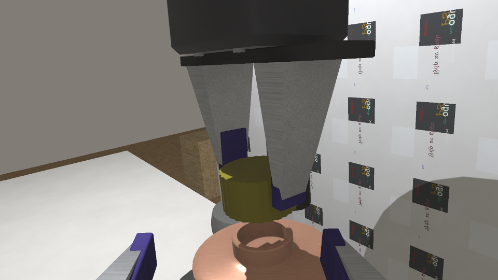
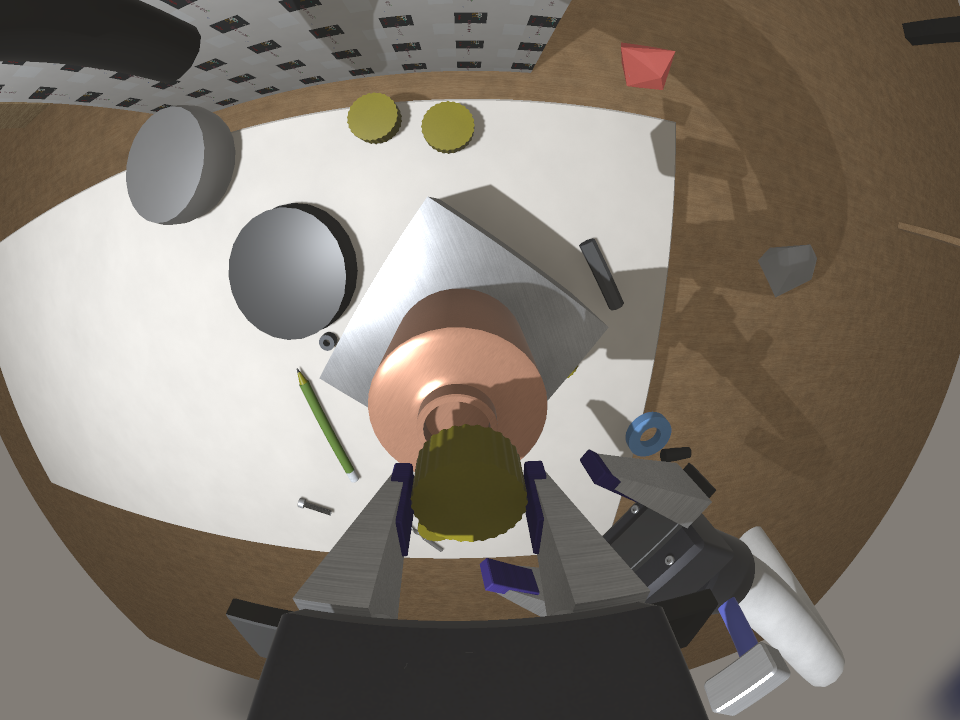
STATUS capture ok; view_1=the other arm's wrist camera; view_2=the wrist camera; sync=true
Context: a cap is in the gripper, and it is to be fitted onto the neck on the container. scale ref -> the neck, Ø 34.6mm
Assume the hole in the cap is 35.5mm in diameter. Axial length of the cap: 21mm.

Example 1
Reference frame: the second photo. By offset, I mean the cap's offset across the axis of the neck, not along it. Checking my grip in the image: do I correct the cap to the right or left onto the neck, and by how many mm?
Left, 5 mm

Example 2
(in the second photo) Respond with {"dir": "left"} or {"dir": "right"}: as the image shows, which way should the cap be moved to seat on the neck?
{"dir": "left"}

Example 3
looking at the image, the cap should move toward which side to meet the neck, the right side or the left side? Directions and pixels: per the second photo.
the left side

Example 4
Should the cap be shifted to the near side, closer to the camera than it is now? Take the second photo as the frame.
Yes

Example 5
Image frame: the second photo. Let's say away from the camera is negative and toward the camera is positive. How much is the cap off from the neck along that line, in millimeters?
-3 mm
